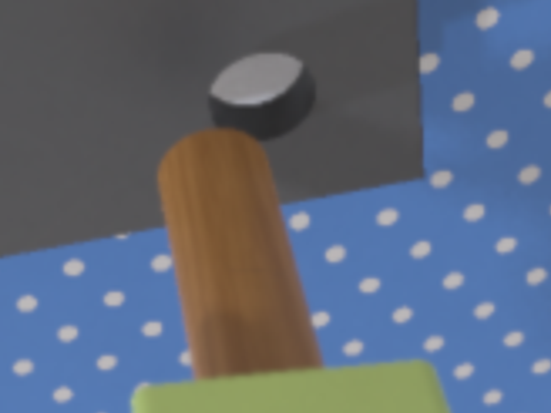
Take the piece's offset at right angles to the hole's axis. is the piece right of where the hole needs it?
no
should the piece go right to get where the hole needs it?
yes
